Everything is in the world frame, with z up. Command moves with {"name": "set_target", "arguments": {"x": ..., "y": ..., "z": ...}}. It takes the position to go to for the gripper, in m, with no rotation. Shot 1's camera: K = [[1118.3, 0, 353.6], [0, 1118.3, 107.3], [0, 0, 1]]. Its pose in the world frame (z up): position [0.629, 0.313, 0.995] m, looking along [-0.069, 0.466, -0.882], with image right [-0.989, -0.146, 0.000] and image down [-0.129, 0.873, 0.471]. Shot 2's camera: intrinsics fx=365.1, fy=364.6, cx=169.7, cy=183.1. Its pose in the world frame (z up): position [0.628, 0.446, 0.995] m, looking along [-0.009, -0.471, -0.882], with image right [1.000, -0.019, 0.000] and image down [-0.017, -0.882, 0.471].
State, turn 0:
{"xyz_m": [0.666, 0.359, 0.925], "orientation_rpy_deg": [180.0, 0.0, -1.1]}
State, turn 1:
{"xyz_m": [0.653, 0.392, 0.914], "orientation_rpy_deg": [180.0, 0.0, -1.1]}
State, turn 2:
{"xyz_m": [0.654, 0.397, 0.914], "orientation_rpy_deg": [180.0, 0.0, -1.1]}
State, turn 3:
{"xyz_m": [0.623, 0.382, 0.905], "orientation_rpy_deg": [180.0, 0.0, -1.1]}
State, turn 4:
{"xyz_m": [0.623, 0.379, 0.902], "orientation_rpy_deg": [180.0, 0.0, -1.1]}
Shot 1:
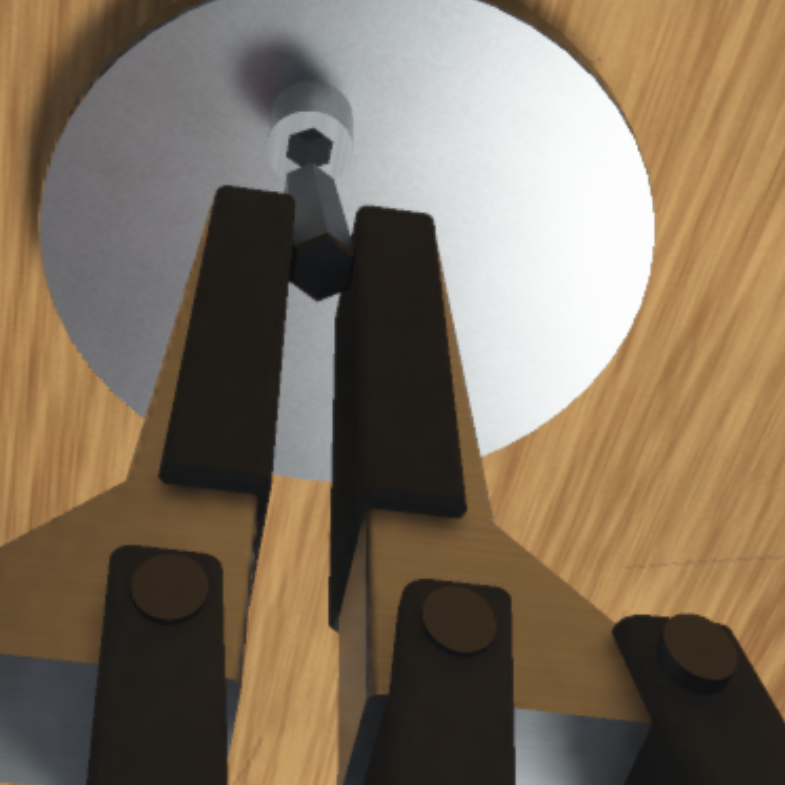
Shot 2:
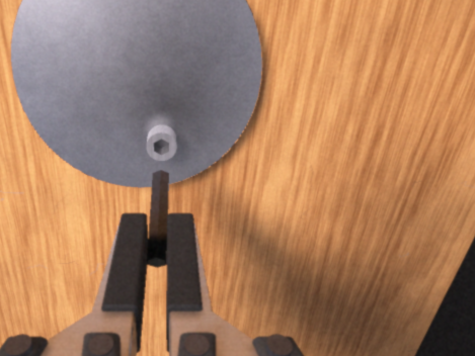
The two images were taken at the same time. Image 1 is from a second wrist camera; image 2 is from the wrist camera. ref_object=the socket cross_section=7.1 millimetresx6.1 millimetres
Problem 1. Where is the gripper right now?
[0.623, 0.379, 0.902]

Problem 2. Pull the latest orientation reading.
[180.0, 0.0, -1.1]

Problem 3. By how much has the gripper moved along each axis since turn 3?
[0.000, -0.003, -0.003]

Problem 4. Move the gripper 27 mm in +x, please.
{"name": "set_target", "arguments": {"x": 0.650, "y": 0.379, "z": 0.902}}
